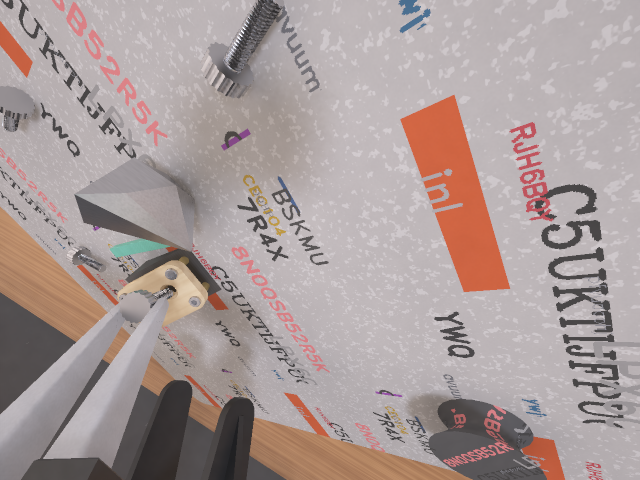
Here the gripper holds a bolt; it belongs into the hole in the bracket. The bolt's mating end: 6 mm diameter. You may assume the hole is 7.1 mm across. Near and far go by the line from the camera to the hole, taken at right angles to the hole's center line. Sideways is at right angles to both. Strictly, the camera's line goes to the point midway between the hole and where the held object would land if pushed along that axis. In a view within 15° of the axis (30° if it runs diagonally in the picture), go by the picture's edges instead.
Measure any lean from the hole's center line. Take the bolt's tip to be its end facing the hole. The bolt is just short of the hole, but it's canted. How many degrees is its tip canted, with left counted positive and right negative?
-14°
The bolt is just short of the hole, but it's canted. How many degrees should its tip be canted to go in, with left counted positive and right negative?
+14°
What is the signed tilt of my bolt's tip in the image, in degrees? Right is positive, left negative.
14°
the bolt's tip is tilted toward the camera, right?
no
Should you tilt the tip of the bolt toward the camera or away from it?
toward
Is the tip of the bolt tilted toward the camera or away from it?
away
